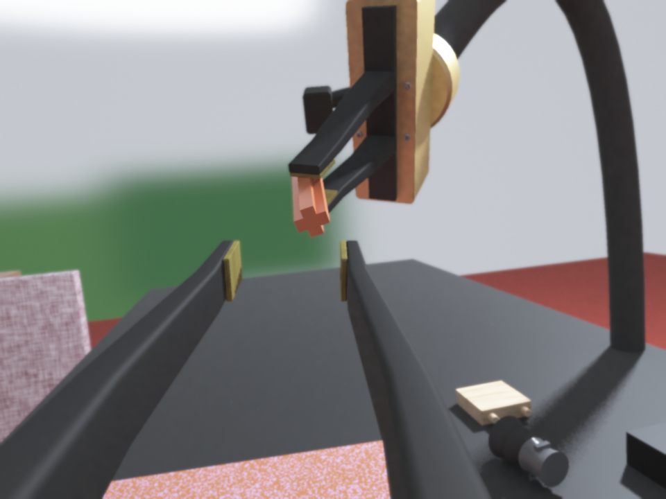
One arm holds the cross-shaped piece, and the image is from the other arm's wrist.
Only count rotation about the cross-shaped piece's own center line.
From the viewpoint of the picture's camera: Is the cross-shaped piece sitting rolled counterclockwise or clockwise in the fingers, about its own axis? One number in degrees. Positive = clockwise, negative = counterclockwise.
-14
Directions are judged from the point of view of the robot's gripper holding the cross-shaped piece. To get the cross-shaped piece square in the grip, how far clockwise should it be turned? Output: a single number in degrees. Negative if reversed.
-14
